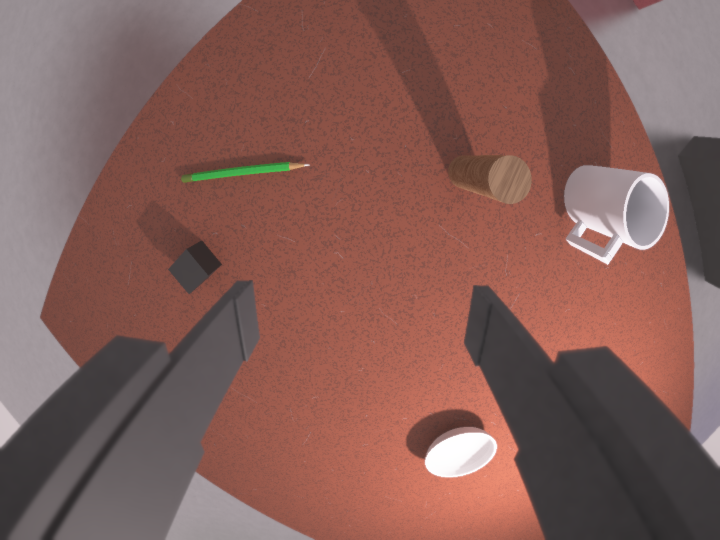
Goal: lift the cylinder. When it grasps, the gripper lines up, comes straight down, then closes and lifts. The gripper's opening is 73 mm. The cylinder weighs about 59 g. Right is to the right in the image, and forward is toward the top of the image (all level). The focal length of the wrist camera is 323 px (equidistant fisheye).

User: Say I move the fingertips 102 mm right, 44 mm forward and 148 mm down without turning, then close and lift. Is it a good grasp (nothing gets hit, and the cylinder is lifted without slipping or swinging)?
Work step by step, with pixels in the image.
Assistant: Open fingertips: (450, 169) and (533, 178)
Their height above the table: 77 mm
Way in: clear.
The fingers overlap it by 34 mm from their tips.
Width at the pads: 33 mm
Once gripped, the pads press on it head-on.
Weight: about 59 g
Center of mass: (483, 175), 3 mm horizontally from the middle of where it's gripped
The pads can hold that.
Answer: Yes.

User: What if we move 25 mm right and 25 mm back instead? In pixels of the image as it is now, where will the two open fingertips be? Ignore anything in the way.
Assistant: (331, 371) and (517, 367)

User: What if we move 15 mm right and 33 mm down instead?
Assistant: (312, 277) and (478, 280)

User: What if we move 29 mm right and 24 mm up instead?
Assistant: (332, 352) and (571, 345)

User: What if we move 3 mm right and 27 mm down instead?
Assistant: (283, 282) and (457, 285)

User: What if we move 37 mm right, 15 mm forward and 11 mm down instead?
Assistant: (364, 258) and (551, 263)

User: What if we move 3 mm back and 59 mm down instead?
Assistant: (293, 264) and (435, 267)

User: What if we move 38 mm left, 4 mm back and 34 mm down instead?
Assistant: (205, 282) and (359, 287)

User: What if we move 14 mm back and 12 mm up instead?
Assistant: (251, 362) and (471, 367)
